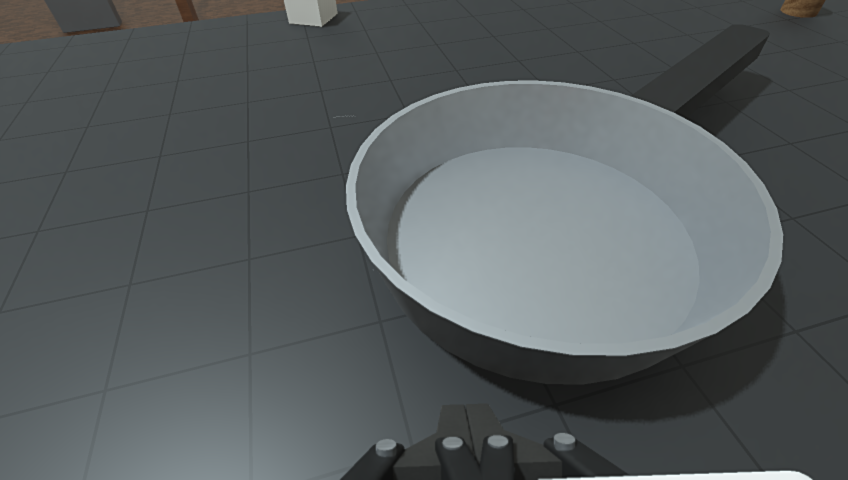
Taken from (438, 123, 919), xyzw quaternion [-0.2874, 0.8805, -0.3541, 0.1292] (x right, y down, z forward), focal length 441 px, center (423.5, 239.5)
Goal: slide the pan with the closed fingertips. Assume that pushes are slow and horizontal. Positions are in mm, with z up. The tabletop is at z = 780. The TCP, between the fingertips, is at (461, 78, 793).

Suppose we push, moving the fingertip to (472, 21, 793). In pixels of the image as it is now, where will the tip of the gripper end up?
(524, 277)

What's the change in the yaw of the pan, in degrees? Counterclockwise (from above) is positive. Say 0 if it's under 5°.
0

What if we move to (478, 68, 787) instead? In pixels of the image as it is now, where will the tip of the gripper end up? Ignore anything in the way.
(435, 373)

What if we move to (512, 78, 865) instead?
(279, 146)

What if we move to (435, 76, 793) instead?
(551, 475)
